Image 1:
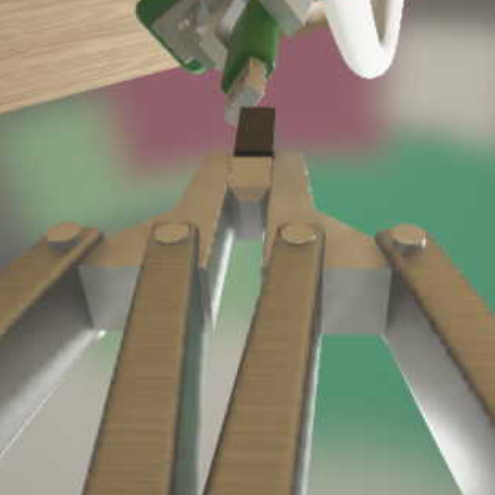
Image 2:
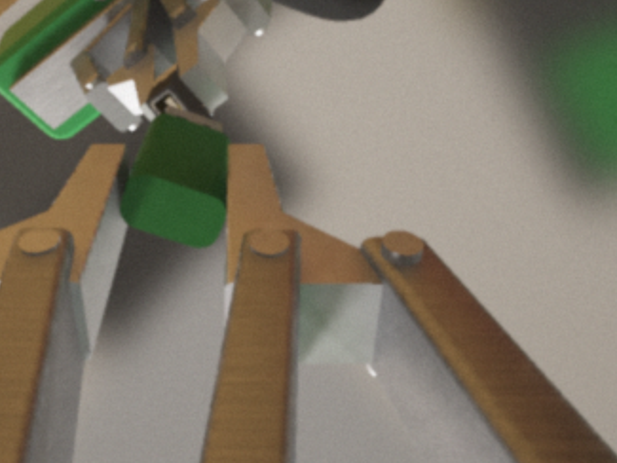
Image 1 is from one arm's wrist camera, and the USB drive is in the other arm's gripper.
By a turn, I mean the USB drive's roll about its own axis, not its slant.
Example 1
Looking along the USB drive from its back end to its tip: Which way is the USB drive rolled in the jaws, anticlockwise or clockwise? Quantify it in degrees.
20 degrees clockwise

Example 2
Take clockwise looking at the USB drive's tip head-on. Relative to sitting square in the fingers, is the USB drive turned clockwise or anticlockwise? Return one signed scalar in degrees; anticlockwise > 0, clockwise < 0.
20
